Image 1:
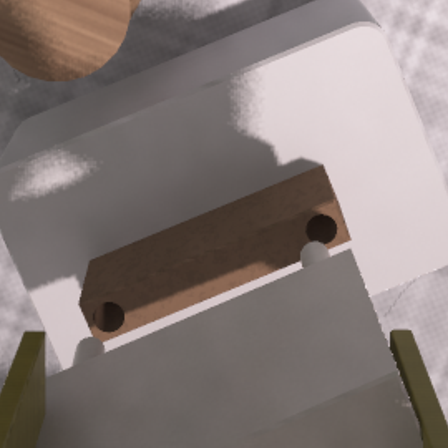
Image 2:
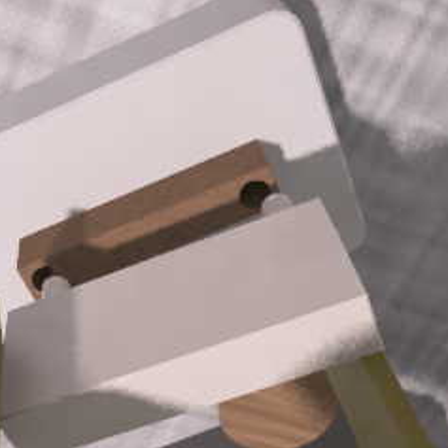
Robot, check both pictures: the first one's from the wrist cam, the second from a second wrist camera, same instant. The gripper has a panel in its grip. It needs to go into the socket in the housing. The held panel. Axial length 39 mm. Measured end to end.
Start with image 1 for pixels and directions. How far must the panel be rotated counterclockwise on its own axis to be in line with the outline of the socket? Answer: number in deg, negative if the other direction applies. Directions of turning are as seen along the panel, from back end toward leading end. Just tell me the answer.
1
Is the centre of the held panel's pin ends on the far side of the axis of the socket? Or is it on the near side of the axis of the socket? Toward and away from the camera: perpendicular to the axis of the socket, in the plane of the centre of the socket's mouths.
Far side
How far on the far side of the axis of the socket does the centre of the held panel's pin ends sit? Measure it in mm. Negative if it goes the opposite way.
1
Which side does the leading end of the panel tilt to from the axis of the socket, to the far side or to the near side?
Far side
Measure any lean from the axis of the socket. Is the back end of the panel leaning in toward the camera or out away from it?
toward
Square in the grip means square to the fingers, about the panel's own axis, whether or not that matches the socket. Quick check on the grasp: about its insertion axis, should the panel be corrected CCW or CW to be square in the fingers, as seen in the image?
CW
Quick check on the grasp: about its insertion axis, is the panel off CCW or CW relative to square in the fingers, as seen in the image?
CCW
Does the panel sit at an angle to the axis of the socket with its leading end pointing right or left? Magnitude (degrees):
1° left
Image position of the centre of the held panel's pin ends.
(203, 301)
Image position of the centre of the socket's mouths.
(215, 273)
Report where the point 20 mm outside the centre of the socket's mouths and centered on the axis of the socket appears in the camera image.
(216, 356)
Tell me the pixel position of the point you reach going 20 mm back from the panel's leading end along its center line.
(205, 386)
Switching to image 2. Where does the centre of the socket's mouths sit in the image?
(147, 238)
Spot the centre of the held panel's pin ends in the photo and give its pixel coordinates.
(162, 246)
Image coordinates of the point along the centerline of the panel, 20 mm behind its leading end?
(172, 311)
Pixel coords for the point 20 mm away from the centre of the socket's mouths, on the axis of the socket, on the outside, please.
(157, 294)
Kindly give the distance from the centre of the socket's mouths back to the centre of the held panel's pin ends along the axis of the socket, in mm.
6
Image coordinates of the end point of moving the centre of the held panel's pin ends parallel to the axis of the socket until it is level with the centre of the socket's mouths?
(159, 232)
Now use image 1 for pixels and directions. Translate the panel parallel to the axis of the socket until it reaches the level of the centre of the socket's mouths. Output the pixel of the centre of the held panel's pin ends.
(203, 279)
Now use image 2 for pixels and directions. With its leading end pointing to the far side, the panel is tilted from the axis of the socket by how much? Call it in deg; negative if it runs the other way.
-3
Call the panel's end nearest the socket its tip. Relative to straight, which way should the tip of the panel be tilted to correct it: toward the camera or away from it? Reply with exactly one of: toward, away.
away
